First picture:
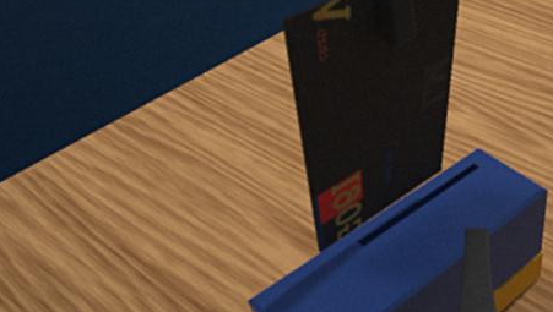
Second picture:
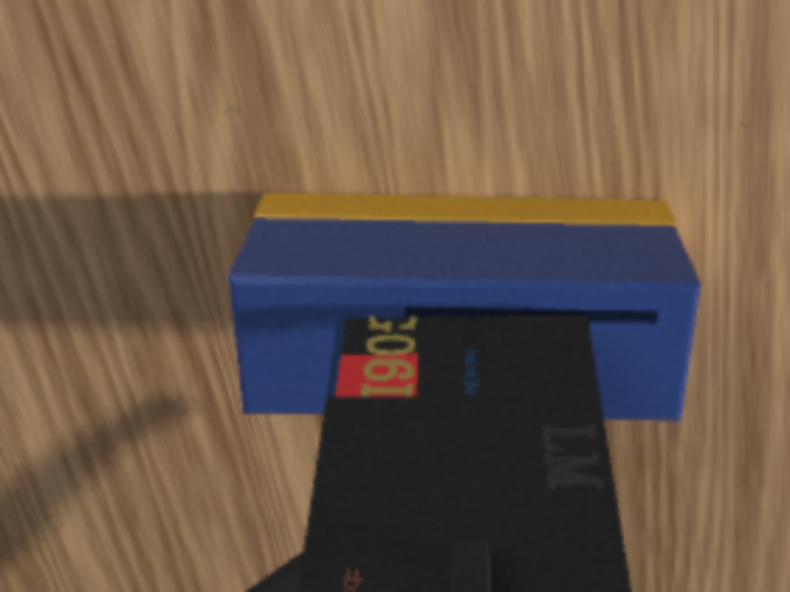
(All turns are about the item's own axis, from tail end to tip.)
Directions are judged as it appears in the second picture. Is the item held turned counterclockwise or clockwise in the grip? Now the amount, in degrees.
0.0°
